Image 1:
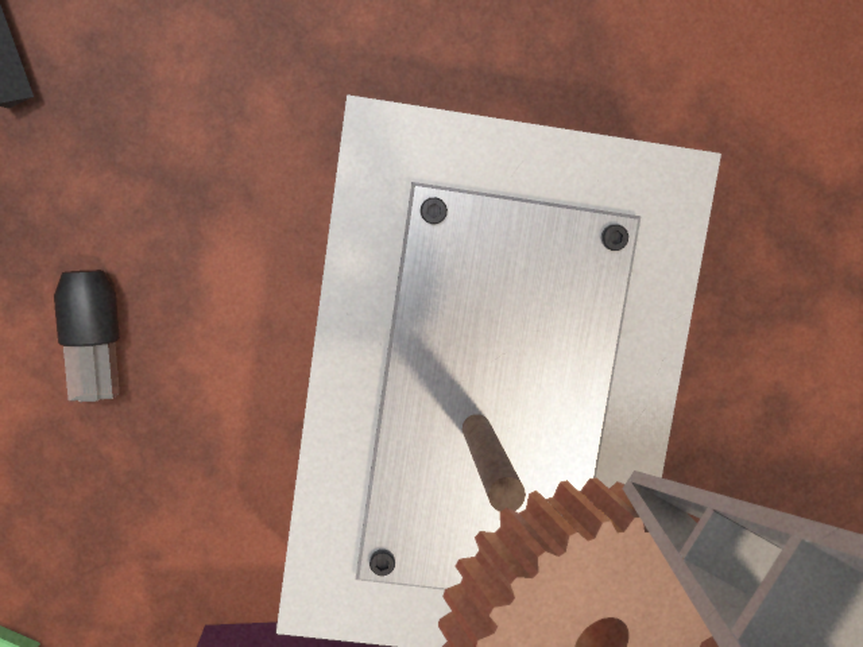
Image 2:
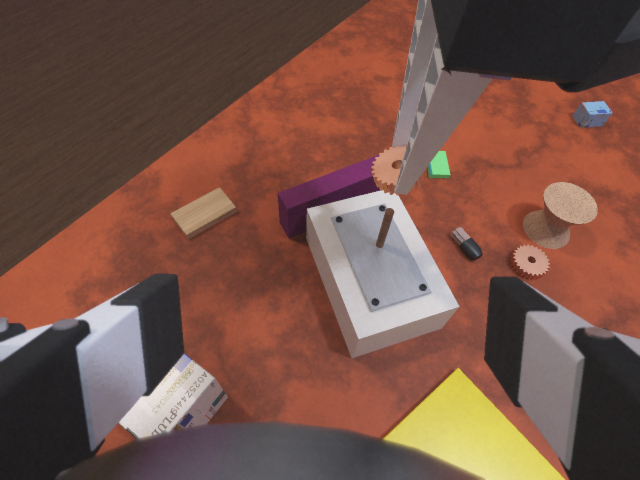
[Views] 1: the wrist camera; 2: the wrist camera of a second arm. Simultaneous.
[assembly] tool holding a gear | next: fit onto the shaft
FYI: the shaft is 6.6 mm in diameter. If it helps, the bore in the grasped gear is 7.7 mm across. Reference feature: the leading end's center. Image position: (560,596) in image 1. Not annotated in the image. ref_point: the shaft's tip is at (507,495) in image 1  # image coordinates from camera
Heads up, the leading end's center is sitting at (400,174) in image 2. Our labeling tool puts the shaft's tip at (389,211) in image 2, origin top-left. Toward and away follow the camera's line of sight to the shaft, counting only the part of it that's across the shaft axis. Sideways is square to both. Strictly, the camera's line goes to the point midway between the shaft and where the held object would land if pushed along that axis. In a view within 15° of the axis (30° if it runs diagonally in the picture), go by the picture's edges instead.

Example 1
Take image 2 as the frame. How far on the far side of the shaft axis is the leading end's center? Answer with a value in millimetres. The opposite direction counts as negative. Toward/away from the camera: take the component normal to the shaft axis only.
-1
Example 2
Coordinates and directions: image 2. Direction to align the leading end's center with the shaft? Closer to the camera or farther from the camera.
Farther
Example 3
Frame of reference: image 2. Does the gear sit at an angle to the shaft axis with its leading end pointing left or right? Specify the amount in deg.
Right, 20 deg
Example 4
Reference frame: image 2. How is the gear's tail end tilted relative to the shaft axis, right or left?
Left
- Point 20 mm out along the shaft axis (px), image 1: (526,537)
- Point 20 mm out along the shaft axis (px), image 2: (395,194)
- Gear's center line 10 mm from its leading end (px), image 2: (397,164)
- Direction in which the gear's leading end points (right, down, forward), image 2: [0.31, 0.53, 0.79]
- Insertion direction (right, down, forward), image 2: [-0.04, 0.53, 0.84]
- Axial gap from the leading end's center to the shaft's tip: 41 mm
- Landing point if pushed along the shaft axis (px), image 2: (388,211)
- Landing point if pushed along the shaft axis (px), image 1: (512,494)
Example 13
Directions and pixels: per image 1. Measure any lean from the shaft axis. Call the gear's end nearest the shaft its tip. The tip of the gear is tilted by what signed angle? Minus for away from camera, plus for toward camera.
+17°
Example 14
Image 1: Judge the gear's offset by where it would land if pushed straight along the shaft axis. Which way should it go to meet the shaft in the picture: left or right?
Left
